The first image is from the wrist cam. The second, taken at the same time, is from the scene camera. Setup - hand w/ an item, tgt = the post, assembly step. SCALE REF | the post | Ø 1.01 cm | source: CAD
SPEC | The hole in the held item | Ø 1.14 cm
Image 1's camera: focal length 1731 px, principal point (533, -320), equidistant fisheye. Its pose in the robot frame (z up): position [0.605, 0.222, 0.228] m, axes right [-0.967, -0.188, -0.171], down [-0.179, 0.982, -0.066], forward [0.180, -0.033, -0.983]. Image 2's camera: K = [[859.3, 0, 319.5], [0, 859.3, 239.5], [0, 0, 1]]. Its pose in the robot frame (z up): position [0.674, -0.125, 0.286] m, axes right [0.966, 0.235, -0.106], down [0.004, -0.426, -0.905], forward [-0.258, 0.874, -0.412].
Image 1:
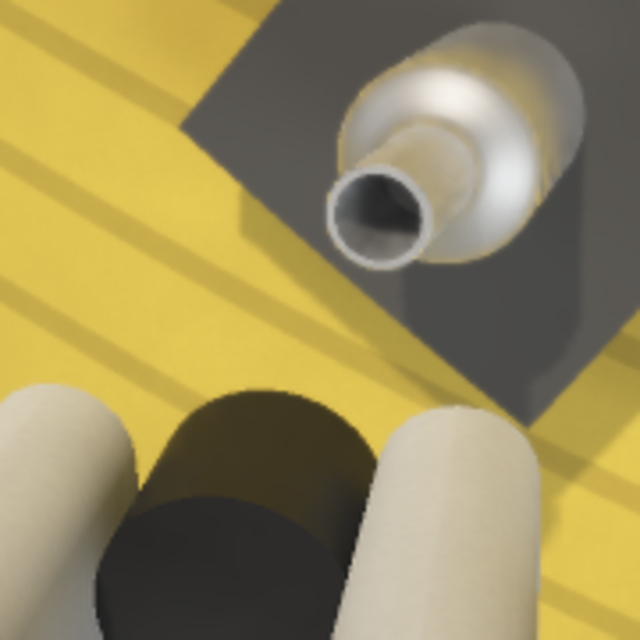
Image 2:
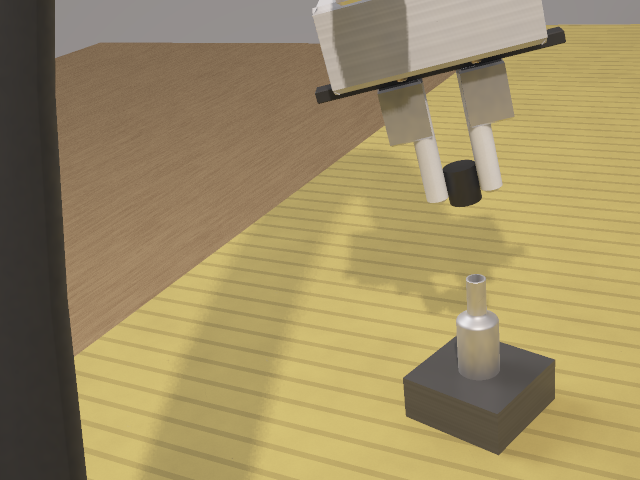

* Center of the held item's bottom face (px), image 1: (272, 492)
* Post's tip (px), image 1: (377, 217)
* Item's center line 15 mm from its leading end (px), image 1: (235, 586)
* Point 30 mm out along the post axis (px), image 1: (273, 310)
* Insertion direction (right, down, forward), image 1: [0.17, 0.07, 0.98]
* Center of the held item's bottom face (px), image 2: (466, 200)
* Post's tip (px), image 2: (475, 278)
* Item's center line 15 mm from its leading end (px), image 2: (460, 173)
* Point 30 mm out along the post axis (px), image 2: (473, 224)
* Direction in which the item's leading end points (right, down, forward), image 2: [0.26, 0.89, 0.37]
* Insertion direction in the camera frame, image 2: [0.11, 0.90, 0.41]
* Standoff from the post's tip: 38.6 mm
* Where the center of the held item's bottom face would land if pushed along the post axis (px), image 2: (468, 268)
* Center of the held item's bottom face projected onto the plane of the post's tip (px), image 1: (404, 335)
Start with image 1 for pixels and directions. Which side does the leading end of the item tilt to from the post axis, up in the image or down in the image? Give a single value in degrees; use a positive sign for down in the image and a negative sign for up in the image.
-1
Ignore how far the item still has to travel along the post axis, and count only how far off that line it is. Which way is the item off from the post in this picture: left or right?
right
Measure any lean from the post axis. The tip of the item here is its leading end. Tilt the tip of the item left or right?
Right
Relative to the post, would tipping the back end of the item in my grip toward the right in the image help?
No
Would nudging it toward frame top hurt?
No
